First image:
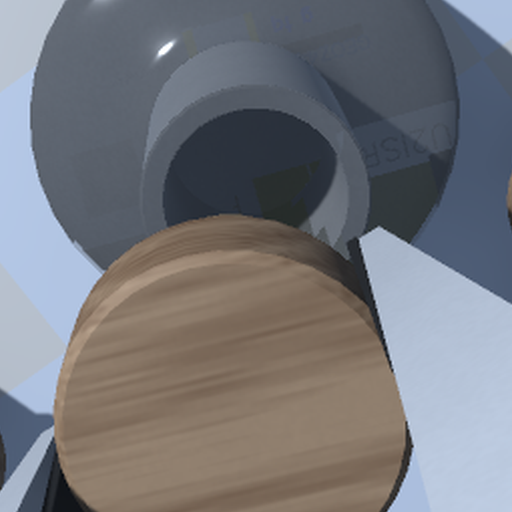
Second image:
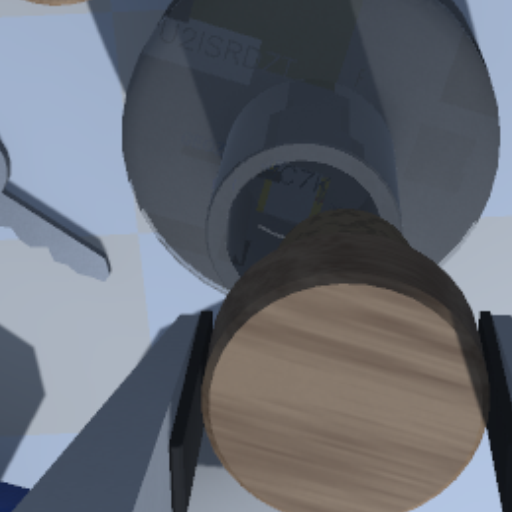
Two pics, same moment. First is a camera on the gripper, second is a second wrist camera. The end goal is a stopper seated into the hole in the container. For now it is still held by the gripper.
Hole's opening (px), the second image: [304, 235]
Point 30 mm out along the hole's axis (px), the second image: [297, 312]
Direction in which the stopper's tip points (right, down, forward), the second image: [-0.03, -0.39, 0.92]
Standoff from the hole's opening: 23.4 mm
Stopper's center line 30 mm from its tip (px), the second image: [345, 375]
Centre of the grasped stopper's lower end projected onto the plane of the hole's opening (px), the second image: [345, 219]
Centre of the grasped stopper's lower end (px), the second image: [344, 276]
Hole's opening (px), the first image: [255, 199]
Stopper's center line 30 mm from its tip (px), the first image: [232, 394]
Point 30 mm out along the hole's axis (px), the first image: [266, 268]
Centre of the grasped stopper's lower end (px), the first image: [230, 298]
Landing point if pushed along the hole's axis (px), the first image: [226, 241]
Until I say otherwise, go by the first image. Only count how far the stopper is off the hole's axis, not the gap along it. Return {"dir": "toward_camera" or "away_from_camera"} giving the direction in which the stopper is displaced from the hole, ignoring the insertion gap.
{"dir": "away_from_camera"}
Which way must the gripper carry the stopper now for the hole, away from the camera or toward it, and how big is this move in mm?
Toward the camera, 5.5 mm.
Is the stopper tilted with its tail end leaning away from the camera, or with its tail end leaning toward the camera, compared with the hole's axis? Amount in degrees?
Toward, 1°
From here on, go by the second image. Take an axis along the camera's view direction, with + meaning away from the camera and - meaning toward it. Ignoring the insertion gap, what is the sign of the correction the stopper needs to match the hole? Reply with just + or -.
+
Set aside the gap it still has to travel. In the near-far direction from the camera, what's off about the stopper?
It's too near the camera.
